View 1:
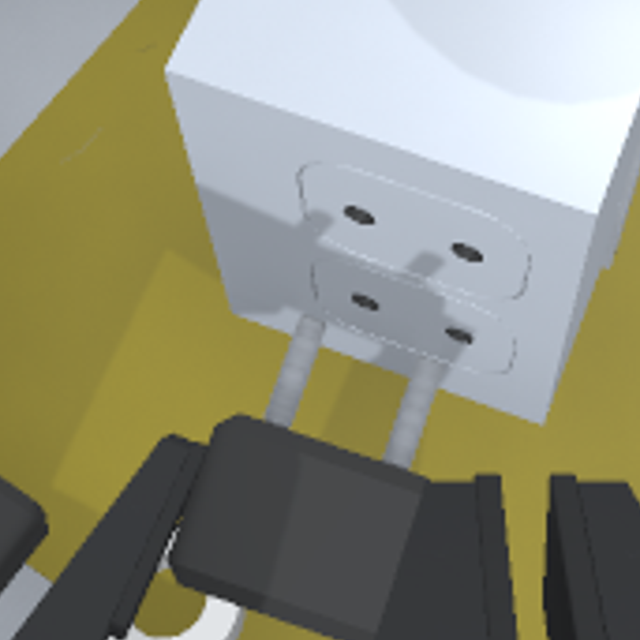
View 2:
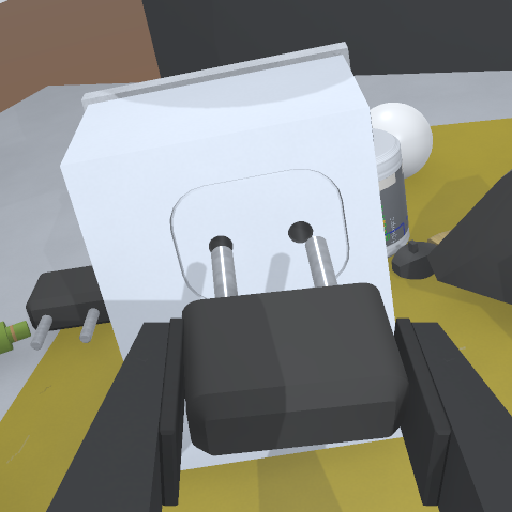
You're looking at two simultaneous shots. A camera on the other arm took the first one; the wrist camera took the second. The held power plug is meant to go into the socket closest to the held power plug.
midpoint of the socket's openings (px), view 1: (412, 234)
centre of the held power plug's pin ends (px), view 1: (372, 338)
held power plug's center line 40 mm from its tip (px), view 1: (285, 590)
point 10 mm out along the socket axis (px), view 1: (390, 285)
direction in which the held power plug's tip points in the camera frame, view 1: [0.32, -0.93, 0.16]
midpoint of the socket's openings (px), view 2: (260, 239)
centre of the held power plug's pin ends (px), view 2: (268, 247)
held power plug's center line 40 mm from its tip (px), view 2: (297, 408)
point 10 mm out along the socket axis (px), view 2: (262, 260)
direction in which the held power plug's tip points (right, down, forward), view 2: [-0.07, -0.64, 0.76]
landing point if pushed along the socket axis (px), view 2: (263, 197)
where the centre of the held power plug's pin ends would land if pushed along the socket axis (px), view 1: (427, 209)
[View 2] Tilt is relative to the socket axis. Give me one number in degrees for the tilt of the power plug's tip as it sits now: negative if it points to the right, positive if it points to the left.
+3°
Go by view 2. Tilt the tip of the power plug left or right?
Right
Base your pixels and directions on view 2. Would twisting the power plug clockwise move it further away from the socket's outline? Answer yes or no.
Yes
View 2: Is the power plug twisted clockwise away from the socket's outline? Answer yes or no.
Yes
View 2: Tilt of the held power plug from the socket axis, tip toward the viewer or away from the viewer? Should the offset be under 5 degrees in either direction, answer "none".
toward
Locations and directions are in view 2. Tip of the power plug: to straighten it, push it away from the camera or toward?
Away
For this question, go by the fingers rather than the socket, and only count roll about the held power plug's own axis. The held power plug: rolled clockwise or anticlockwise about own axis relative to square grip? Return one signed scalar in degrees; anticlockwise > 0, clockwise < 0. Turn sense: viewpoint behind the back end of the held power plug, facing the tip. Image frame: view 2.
4
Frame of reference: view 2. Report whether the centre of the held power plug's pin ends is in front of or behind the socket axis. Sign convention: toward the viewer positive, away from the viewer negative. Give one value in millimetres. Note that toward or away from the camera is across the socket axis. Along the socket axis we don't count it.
10.8
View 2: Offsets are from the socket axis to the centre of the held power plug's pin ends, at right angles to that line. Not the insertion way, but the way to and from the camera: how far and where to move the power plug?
10.8 mm farther from the camera
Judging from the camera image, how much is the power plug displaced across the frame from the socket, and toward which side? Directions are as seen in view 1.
0.7 mm toward the right
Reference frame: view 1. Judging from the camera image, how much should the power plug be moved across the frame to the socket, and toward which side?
0.7 mm toward the left
